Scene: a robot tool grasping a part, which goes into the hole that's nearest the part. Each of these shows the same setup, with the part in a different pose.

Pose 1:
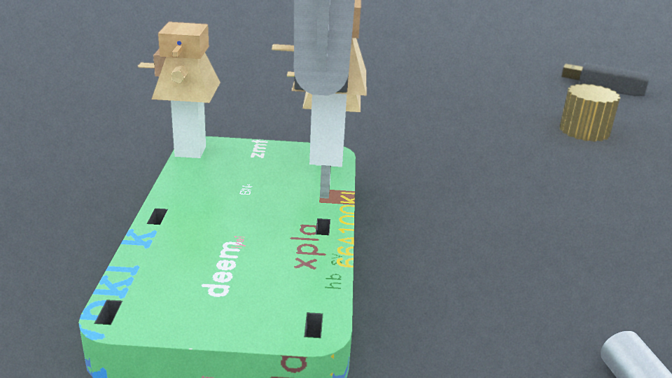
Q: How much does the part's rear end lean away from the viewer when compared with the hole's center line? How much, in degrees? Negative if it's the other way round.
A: 0

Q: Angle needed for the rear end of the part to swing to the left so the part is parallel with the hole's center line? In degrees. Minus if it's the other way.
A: 0

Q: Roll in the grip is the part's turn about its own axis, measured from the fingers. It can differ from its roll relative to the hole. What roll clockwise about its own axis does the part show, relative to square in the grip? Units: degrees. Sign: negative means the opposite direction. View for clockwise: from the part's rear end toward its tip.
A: 0

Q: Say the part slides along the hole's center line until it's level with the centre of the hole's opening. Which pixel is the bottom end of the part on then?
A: (323, 226)

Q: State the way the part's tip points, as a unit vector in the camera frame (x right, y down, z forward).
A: [-0.05, 0.87, 0.48]

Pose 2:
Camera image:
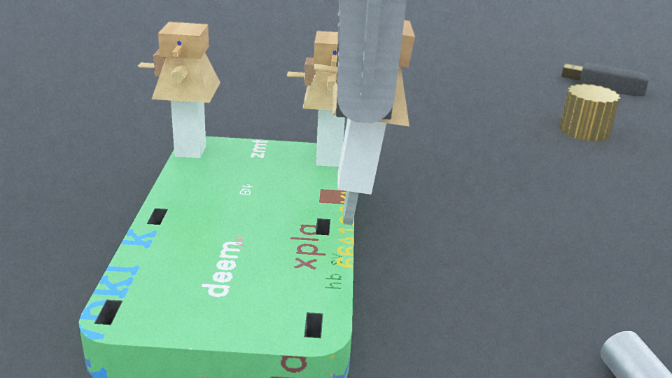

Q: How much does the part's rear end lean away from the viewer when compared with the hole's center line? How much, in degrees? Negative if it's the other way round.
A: 0

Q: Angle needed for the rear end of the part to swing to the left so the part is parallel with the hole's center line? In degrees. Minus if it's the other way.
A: 6

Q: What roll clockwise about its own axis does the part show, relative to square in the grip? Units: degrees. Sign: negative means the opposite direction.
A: 0

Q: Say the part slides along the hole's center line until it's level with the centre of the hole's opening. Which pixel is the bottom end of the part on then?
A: (345, 244)

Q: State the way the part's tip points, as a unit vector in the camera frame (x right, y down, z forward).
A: [-0.16, 0.86, 0.48]

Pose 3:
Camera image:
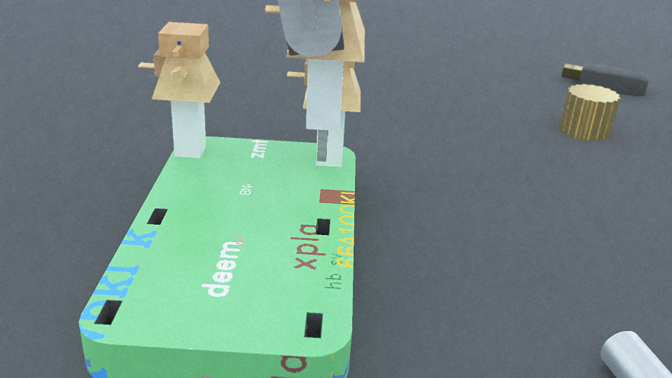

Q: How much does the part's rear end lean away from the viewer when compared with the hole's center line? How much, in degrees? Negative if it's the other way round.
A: -8

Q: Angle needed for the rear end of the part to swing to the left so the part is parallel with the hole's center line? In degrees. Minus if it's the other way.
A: 0

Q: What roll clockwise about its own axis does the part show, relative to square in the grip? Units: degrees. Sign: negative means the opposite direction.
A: 0

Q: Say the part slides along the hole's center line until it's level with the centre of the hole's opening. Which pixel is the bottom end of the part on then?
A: (319, 223)

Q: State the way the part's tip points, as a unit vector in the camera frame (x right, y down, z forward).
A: [-0.05, 0.80, 0.60]

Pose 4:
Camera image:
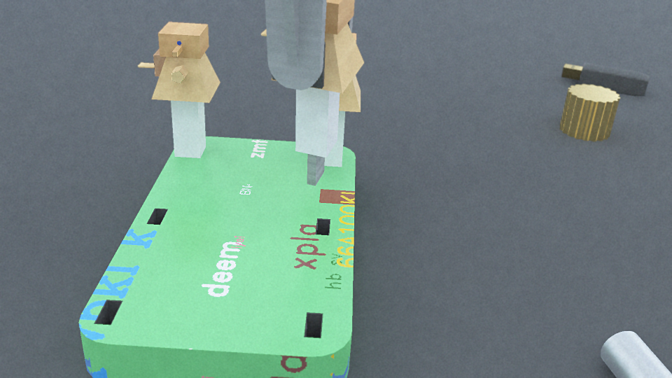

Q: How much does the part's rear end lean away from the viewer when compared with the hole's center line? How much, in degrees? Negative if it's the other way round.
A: -6

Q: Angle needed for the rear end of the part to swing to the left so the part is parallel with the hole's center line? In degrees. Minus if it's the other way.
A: 0

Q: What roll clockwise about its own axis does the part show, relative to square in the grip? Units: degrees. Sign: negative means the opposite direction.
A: 0

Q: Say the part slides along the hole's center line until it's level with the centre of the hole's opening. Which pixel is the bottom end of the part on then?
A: (313, 222)

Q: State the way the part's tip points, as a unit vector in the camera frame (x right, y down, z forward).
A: [-0.04, 0.82, 0.58]
